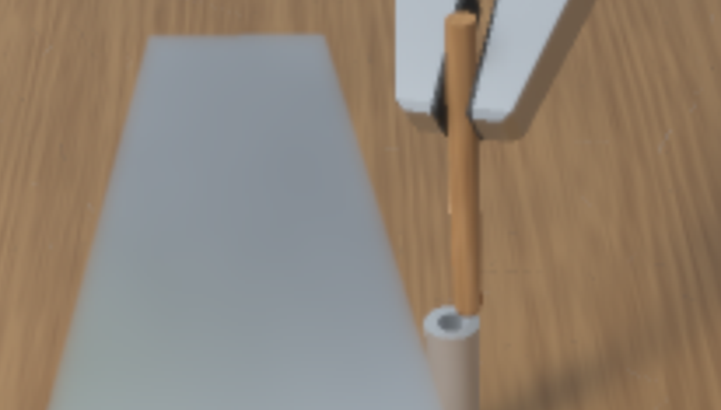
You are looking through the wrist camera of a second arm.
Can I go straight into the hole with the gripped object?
No. Tilt the gripped object's top 3 degrees nearer to the camera, pivoting on its tip. Move the gripped object 3 mm to the left and 1 mm nearer to the camera. Then guide it straight in.
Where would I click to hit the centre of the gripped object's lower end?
(468, 314)
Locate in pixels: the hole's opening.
(452, 322)
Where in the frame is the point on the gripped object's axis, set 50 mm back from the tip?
(460, 42)
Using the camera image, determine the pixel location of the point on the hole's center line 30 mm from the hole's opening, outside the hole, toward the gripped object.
(451, 170)
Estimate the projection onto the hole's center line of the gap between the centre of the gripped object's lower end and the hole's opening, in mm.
1 mm
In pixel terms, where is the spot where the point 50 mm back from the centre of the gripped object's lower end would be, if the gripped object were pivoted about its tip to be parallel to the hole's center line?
(469, 49)
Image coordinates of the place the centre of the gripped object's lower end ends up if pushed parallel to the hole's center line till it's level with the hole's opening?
(468, 320)
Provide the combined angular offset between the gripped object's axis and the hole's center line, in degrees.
3 degrees
